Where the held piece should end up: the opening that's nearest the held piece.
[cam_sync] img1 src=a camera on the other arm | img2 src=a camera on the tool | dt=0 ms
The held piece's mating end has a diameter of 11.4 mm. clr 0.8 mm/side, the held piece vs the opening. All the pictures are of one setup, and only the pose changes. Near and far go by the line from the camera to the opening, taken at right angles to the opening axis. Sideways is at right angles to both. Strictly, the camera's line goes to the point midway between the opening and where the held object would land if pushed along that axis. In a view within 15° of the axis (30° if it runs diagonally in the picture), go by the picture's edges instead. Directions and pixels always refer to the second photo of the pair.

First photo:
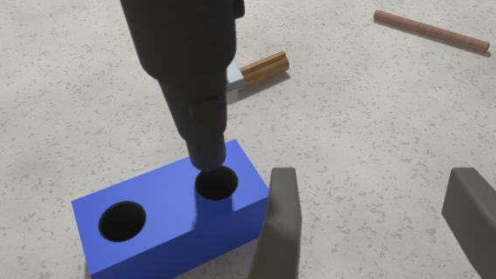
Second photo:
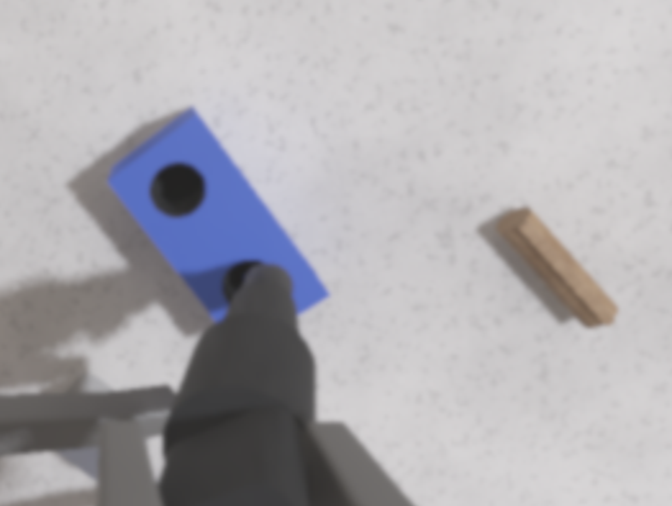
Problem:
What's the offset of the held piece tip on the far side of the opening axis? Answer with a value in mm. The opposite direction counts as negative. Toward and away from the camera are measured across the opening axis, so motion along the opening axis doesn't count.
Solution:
-1.6

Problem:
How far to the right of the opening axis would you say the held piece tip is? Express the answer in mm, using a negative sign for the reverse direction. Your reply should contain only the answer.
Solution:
4.1
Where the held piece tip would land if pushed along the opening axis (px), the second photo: (264, 274)

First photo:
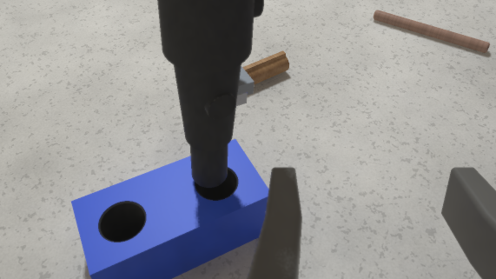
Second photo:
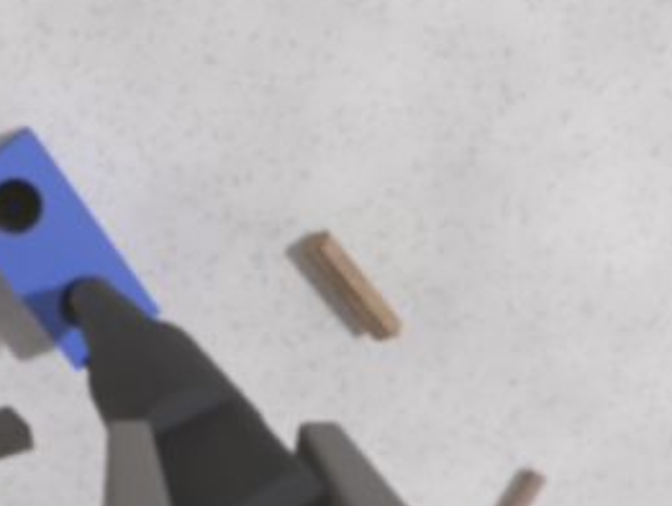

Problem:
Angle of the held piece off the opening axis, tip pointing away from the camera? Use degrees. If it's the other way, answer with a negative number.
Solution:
-3

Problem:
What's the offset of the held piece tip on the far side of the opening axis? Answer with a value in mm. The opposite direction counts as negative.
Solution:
-1.4

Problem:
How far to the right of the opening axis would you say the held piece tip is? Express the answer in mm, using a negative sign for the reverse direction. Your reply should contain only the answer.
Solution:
2.4
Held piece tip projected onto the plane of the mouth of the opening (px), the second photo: (92, 294)

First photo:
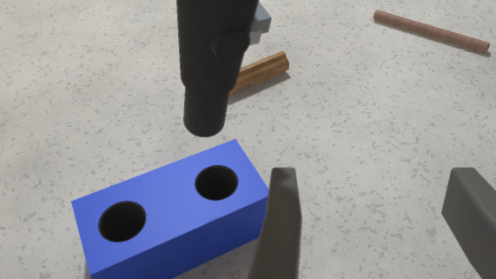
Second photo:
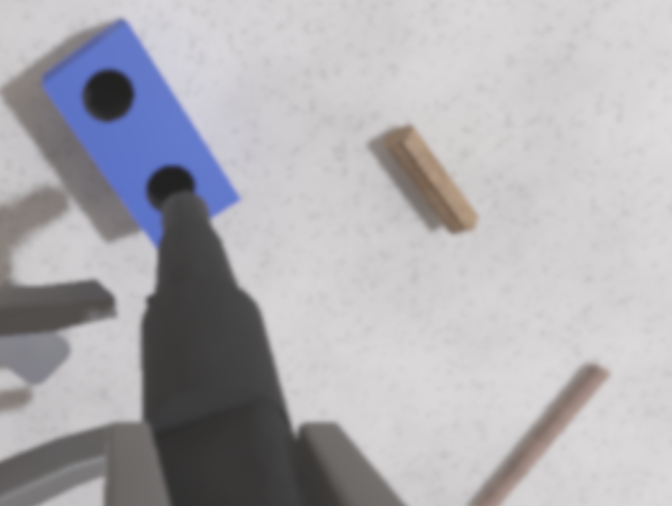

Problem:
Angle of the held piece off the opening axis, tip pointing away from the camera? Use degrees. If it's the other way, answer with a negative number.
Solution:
-5

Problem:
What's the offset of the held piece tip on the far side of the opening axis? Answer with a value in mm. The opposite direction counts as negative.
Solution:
-2.1
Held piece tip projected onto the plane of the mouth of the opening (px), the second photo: (167, 182)

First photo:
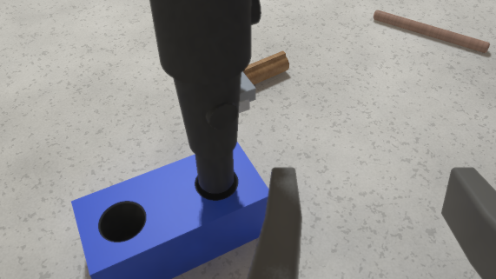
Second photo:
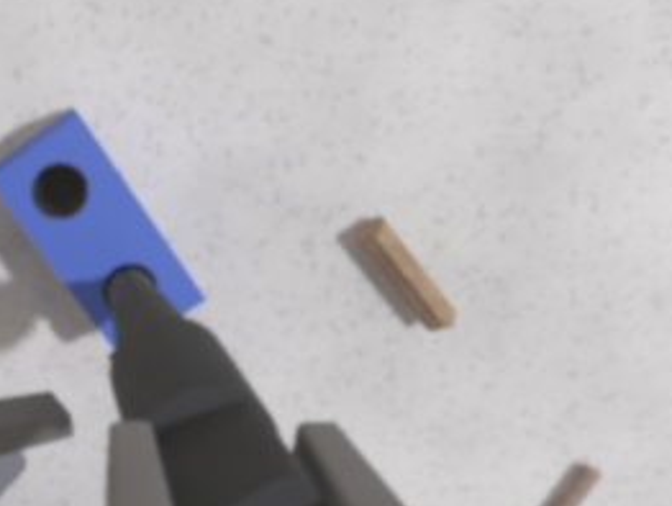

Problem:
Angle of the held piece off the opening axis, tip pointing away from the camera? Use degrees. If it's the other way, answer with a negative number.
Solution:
0

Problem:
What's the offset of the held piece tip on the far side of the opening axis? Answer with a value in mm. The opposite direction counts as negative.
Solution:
0.0

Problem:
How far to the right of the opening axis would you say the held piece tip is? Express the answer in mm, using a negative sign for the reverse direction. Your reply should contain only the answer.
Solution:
0.0
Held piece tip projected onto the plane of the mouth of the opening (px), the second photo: (129, 289)
